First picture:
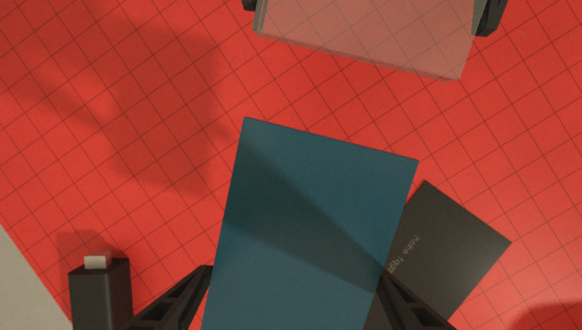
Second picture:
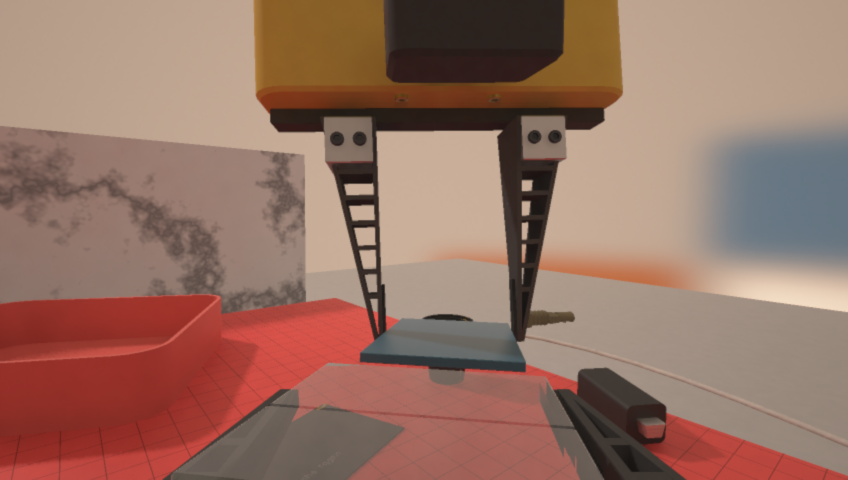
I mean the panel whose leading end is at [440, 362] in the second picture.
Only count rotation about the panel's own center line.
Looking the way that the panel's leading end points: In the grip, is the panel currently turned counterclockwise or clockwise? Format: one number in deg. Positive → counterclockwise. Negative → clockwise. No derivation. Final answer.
4
